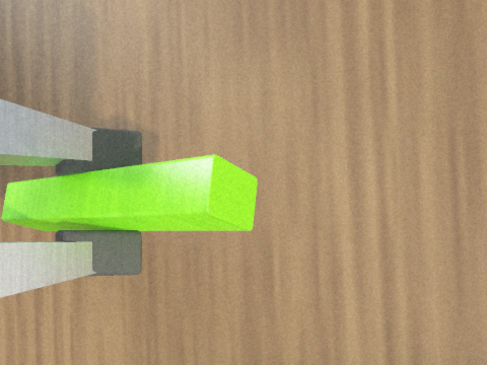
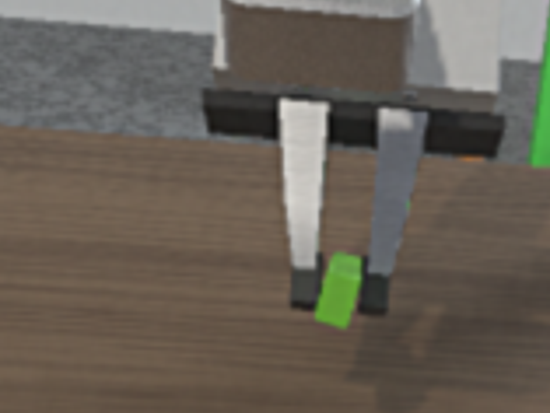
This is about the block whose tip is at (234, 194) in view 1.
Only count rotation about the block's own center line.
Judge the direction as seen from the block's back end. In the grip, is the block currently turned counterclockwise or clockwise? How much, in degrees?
counterclockwise, 11°
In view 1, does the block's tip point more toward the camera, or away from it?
toward
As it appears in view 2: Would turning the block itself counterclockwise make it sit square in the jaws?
yes
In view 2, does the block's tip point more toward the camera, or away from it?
toward
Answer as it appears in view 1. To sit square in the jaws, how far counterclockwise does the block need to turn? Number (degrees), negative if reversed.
11
